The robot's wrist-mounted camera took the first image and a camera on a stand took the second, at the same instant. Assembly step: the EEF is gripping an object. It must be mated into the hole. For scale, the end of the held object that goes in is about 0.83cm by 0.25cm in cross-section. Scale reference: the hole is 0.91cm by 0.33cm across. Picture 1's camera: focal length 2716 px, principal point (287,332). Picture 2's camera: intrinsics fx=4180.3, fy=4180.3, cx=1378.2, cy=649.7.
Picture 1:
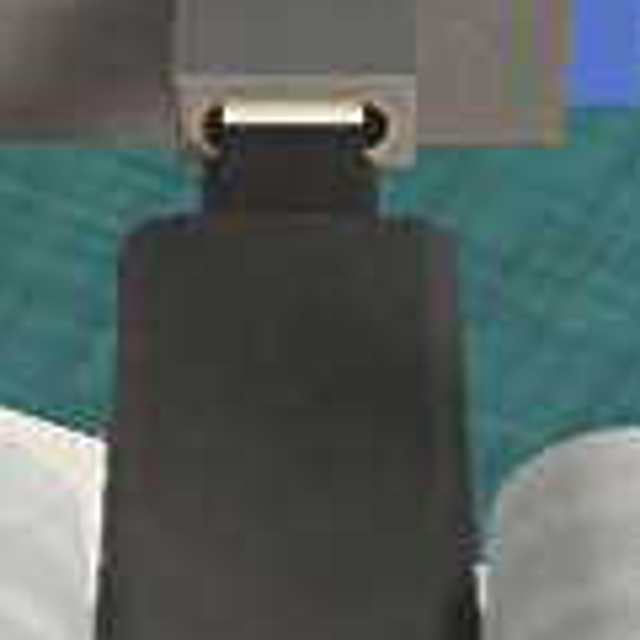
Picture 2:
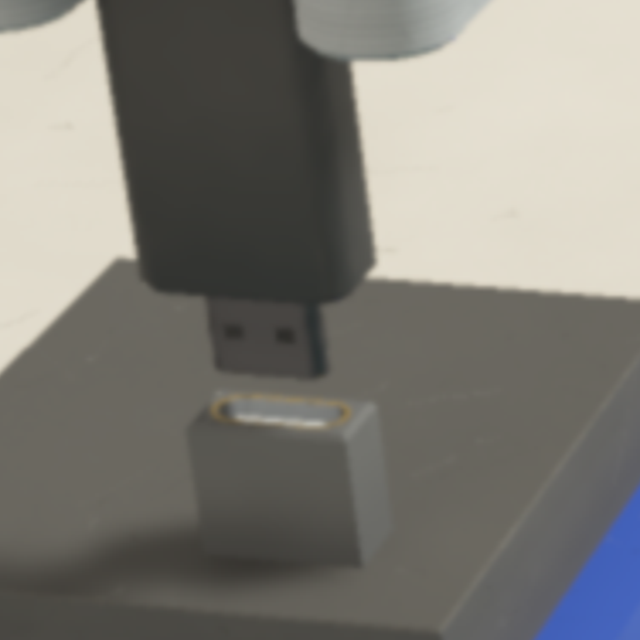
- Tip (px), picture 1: (289,167)
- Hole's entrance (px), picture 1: (294,126)
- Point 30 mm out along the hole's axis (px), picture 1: (294,624)
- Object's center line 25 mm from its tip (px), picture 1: (287,585)
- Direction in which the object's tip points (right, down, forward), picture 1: [0.00, -0.72, 0.70]
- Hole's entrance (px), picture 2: (281,411)
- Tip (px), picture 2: (272,369)
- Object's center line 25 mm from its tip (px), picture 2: (223,25)
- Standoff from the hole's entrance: 3.1 mm
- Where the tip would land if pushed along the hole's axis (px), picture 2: (278,410)
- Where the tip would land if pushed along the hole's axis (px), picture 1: (289,124)
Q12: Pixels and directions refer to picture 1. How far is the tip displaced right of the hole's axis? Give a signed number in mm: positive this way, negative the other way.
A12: -0.2
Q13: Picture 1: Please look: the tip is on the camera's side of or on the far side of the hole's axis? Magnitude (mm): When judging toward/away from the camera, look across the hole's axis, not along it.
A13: Camera's side, 0.2 mm
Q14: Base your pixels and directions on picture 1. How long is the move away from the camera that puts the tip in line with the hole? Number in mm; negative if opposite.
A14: 0.2
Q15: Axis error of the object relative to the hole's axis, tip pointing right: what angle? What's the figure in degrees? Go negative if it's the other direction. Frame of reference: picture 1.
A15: 0
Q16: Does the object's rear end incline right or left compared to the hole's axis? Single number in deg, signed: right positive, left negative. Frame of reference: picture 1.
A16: 0
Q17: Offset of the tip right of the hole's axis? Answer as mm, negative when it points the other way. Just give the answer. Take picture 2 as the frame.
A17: -0.1
